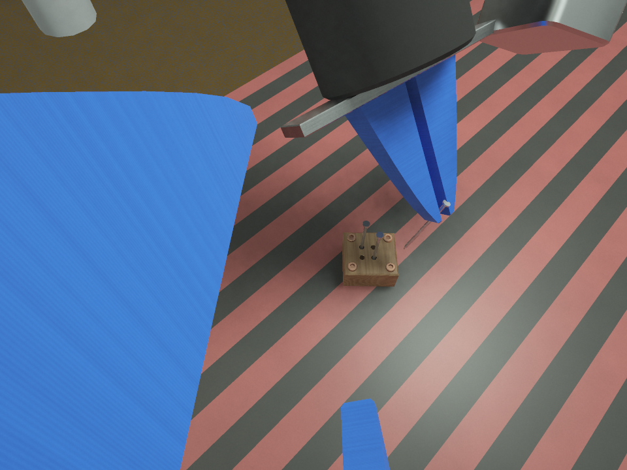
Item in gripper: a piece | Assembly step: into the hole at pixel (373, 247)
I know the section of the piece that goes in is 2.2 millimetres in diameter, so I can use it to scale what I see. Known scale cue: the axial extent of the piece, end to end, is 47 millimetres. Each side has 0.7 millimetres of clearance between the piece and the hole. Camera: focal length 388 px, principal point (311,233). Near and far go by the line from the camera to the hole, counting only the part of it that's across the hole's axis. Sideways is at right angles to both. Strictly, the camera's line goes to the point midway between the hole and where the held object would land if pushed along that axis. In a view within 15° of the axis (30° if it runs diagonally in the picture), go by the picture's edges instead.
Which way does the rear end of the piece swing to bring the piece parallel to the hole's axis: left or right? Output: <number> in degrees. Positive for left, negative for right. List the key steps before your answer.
Lower end at (403,249)
30 mm back along its center line: (429,221)
If it were straight, that would be at (413,224)
The difference has a component of 15.1 px right
At about 1.72 px/mm, that's 15.1 / 1.72 = 8.8 mm
Its rear end leans asin(8.8 / 30) = 17° that way, so its lower end points left
Answer: +17

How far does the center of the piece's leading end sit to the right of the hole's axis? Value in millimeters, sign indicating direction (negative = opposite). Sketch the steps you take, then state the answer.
Lower end at (403,249), hole at (373,247)
Gap along the axis ≈ 19.0 mm
Pushed straight in, it lands at (398,262)
Its miss has a component of 28.6 px right
Scale that way ≈ 1.43 px/mm
Offset = 28.6 / 1.43 = 20.0 mm
Answer: +20.0

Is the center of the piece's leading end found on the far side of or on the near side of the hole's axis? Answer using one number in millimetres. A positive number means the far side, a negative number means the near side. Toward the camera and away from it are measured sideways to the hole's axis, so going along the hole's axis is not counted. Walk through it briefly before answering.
Lower end at (403,249), hole at (373,247)
Gap along the axis ≈ 19.0 mm
Pushed straight in, it lands at (398,262)
Its miss has a component of 6.6 px to the near side
Scale that way ≈ 1.22 px/mm
Offset = 6.6 / 1.22 = 5.4 mm
Answer: -5.4

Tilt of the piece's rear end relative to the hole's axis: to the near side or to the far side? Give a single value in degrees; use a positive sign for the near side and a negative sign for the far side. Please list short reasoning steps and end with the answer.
Lower end at (403,249)
30 mm back along its center line: (429,221)
If it were straight, that would be at (413,224)
The difference has a component of 9.6 px to the far side
At about 1.36 px/mm, that's 9.6 / 1.36 = 7.1 mm
Its rear end leans asin(7.1 / 30) = 14° that way, so its lower end points to the near side
Answer: -14
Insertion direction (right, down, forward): [0.01, 0.52, 0.85]
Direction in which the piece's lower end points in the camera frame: [-0.34, 0.58, 0.74]
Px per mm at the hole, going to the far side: 1.2
